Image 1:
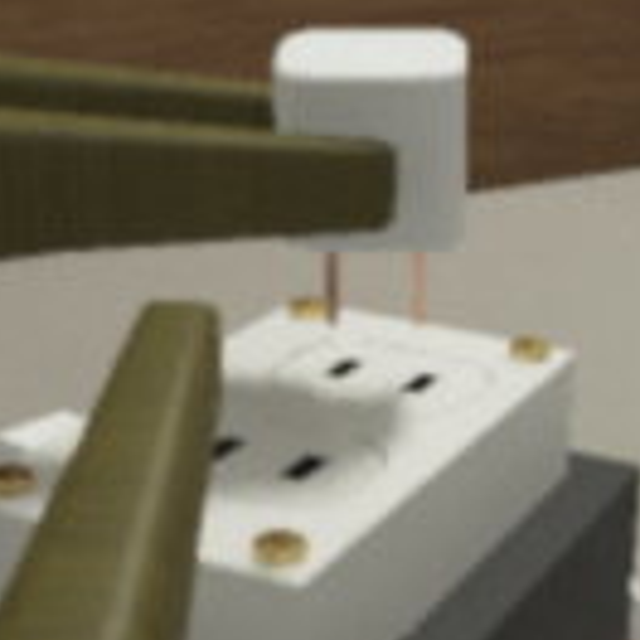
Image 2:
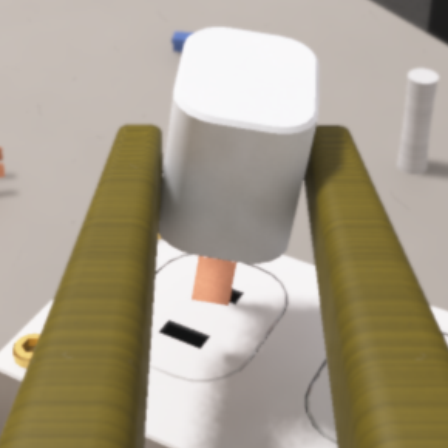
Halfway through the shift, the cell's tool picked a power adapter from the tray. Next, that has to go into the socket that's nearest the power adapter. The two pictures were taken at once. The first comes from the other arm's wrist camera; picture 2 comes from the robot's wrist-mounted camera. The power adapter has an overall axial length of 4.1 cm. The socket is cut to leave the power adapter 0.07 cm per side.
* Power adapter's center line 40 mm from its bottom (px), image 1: (371, 60)
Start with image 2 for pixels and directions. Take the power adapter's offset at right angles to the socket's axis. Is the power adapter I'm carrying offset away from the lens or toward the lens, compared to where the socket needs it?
It's offset toward the lens.
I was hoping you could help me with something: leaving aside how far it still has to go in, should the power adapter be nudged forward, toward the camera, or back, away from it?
back
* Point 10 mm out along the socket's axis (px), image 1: (383, 312)
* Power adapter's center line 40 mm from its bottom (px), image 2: (248, 81)
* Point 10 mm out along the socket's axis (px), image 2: (202, 267)
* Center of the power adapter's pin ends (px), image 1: (376, 320)
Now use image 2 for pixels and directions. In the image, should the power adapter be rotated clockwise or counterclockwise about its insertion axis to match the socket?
clockwise
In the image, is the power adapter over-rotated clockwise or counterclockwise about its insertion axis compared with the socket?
counterclockwise
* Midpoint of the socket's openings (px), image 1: (381, 375)
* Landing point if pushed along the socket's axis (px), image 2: (212, 316)
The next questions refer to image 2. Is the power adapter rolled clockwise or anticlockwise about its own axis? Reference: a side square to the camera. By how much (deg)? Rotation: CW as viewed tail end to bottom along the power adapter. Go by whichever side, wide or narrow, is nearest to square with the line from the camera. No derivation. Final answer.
Anticlockwise, 2°
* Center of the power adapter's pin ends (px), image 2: (213, 275)
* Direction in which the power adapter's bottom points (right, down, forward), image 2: [-0.13, 0.83, 0.54]
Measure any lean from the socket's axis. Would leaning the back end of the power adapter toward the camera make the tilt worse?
Yes
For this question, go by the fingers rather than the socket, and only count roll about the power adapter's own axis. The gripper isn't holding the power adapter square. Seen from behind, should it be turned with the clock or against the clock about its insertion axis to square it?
It should be turned against the clock.
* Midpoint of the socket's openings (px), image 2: (202, 312)
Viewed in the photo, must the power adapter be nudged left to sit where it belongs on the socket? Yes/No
Yes
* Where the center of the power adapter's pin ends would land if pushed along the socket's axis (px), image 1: (374, 379)
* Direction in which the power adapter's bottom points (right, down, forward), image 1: [0.01, 0.92, 0.40]
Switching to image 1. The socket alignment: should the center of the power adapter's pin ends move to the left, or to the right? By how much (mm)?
Right, 1 mm
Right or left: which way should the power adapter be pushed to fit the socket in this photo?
It should be pushed to the right.
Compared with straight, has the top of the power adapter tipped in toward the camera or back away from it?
It has tipped 7 degrees in toward the camera.
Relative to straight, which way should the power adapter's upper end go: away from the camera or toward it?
Its upper end should go away from the camera.
